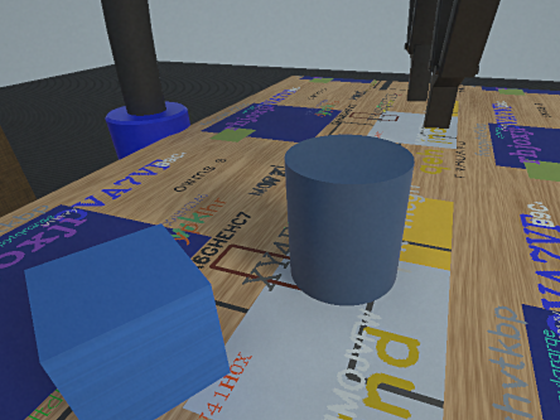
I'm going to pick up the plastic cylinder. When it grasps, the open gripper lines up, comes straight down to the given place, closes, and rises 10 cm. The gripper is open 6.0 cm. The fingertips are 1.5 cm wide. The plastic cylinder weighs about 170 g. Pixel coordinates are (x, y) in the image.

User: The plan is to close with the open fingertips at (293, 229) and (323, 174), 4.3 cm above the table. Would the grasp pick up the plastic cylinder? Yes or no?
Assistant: Yes
